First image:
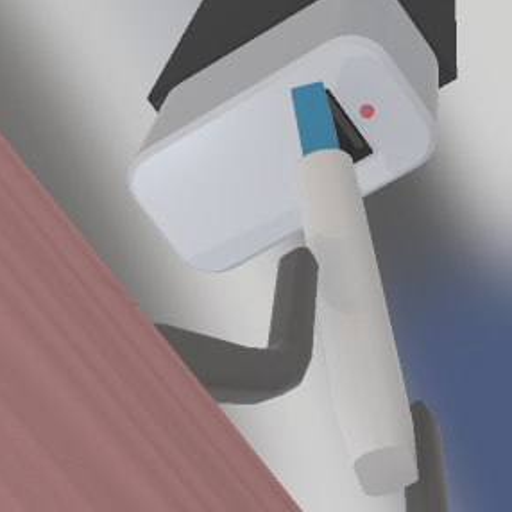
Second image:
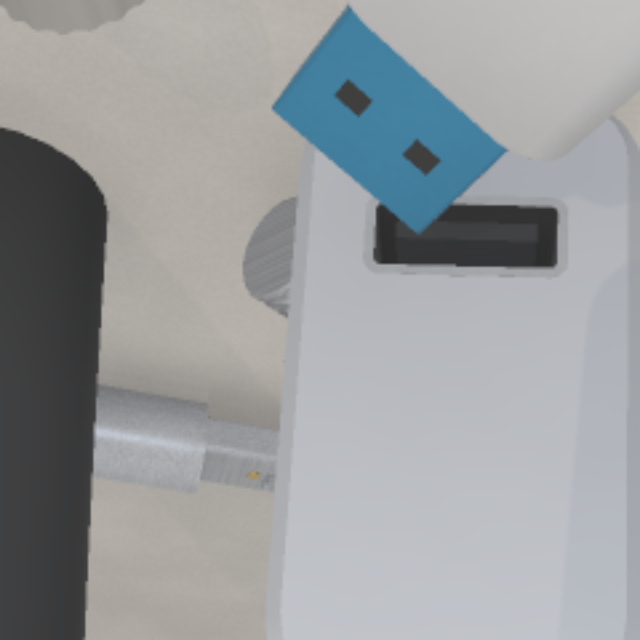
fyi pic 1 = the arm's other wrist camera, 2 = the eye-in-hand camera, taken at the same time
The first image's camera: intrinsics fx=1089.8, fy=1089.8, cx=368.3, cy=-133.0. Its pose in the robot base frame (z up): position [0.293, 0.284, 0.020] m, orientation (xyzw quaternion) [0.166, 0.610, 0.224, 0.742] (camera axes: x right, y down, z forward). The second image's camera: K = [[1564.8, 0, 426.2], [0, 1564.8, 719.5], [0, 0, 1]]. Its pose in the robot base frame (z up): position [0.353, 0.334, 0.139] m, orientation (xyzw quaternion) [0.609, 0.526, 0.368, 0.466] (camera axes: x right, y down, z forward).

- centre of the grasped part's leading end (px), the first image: x=313, y=108
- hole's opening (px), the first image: x=337, y=127
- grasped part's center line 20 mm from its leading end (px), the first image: x=339, y=238
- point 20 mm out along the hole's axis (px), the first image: x=322, y=204
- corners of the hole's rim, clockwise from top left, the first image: x=300, y=103, x=327, y=87, x=374, y=152, x=347, y=167
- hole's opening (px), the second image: x=466, y=235
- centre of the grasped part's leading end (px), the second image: x=359, y=152
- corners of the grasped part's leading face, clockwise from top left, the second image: x=300, y=65, x=445, y=191, x=417, y=237, x=268, y=110
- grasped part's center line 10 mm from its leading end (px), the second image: x=438, y=64
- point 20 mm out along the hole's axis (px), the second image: x=468, y=21
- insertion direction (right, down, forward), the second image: [0.02, 0.30, 0.96]
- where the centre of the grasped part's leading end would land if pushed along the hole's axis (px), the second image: x=365, y=215
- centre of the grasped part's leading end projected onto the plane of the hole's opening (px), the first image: x=318, y=86
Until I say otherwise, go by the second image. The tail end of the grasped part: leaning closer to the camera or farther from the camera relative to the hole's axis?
closer
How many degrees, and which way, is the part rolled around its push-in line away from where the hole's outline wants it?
24° clockwise.
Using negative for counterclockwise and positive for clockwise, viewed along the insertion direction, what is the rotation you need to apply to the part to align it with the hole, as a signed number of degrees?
-24°
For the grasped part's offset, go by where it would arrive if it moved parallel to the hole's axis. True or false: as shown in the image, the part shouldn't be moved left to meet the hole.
True
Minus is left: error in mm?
-6.8 mm
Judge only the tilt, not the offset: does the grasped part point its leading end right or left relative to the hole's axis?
left
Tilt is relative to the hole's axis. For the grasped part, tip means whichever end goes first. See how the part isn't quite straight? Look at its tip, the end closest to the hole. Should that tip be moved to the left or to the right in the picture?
Right
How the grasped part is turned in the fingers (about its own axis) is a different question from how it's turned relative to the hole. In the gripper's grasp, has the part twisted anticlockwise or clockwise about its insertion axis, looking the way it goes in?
Clockwise
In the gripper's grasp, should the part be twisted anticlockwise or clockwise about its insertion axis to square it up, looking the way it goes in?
Anticlockwise
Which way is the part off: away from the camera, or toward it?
away
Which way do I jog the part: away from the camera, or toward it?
toward
